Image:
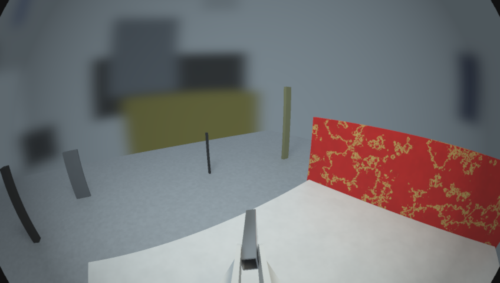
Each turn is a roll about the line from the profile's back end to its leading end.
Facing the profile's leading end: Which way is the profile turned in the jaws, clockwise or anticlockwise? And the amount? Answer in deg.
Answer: 9° clockwise
